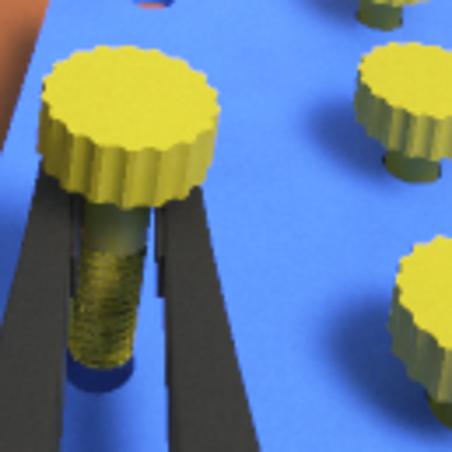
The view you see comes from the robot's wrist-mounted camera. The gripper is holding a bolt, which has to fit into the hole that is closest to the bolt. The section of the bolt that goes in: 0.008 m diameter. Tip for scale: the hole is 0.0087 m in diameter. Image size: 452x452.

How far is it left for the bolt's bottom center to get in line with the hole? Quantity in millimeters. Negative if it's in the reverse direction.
0.2

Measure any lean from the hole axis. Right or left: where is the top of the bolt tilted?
right

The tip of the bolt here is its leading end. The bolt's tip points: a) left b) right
a

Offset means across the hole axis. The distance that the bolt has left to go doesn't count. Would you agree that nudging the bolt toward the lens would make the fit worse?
No

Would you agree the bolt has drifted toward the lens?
No

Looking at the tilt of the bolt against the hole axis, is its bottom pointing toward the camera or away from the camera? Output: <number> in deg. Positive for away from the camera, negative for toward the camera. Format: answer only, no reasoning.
-0.4
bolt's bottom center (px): (100, 344)
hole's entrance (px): (97, 361)
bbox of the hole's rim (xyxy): [59, 332, 135, 393]
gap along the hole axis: 1.2 mm
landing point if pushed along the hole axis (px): (99, 352)
